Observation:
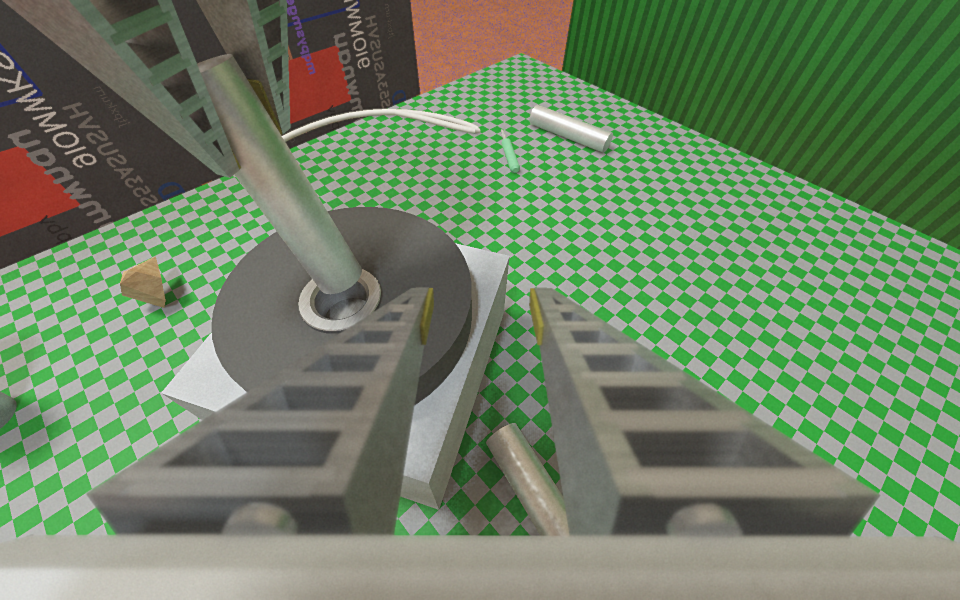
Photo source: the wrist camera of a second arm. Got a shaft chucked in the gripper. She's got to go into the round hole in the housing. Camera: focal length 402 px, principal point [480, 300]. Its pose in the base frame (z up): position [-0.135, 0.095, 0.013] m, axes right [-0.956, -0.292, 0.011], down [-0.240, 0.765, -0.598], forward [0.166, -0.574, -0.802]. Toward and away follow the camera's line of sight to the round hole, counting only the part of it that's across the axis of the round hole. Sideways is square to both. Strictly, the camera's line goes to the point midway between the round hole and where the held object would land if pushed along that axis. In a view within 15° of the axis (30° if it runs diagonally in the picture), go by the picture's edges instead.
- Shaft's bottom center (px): [340, 277]
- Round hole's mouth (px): [339, 296]
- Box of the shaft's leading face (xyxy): [319, 262, 361, 294]
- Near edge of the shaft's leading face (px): [345, 290]
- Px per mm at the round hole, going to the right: 2.3
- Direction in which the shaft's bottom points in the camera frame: [0.23, 0.67, 0.70]
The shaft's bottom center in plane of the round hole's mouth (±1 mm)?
No
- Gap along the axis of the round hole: 13.4 mm
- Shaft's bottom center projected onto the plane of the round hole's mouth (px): [348, 296]
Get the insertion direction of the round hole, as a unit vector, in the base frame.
[0.00, 0.00, -1.00]
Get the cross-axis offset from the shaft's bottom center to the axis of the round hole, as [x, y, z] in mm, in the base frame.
[4.0, 0.9, 0.0]
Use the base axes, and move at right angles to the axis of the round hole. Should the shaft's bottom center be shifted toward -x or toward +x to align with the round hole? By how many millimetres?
+x, 4.0 mm
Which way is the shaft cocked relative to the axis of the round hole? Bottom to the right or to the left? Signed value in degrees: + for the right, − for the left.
9.1
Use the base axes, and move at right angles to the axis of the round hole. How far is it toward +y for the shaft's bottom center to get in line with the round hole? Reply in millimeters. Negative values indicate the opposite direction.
0.9
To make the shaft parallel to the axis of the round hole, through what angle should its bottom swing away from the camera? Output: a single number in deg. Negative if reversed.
12.9
